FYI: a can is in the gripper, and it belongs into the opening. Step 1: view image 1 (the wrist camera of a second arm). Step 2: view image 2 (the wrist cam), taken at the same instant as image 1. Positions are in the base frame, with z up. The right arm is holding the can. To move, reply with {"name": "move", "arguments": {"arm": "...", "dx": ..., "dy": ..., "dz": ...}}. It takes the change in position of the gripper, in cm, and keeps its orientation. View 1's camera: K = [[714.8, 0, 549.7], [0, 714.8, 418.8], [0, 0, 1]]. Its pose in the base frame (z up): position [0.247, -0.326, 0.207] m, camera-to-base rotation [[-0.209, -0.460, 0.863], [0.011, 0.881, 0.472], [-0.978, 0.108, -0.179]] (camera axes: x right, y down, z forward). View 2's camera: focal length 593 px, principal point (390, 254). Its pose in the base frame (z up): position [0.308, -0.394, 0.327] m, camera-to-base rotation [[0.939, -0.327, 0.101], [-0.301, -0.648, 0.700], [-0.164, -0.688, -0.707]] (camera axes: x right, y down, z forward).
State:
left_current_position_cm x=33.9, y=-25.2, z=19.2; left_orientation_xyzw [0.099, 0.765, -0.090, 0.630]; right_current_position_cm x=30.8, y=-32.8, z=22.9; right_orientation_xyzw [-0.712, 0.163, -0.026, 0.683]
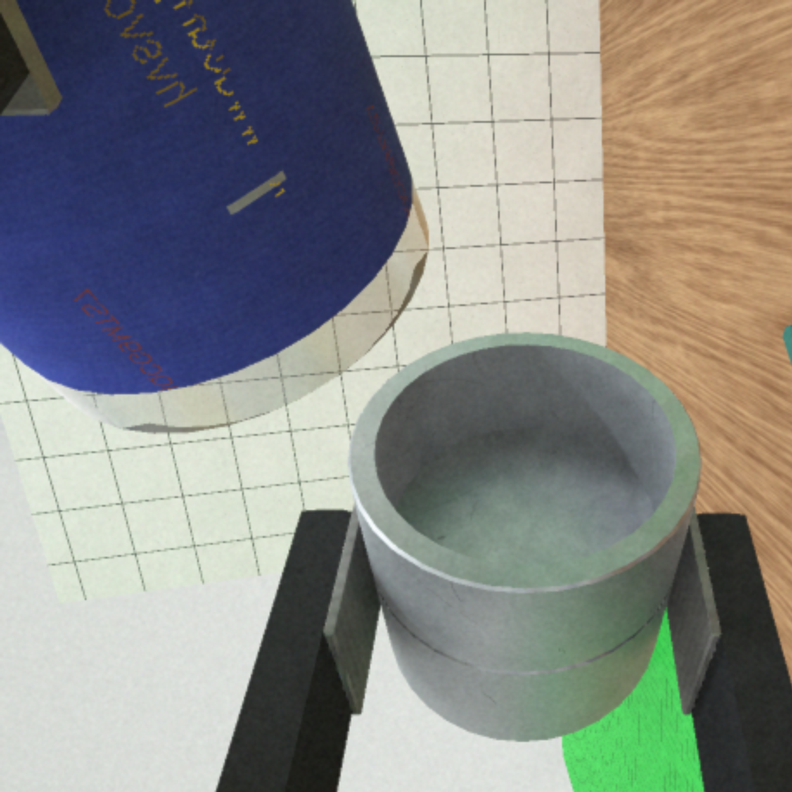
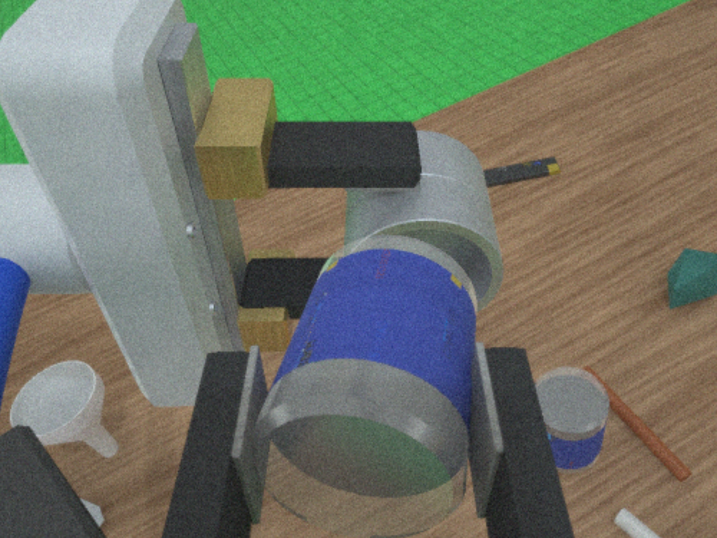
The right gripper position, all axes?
x=30.8, y=-32.8, z=22.9

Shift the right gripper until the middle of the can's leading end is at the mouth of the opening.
{"name": "move", "arguments": {"arm": "right", "dx": 1.3, "dy": 2.8, "dz": -2.9}}

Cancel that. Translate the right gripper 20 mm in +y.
{"name": "move", "arguments": {"arm": "right", "dx": 0.0, "dy": 2.0, "dz": 0.0}}
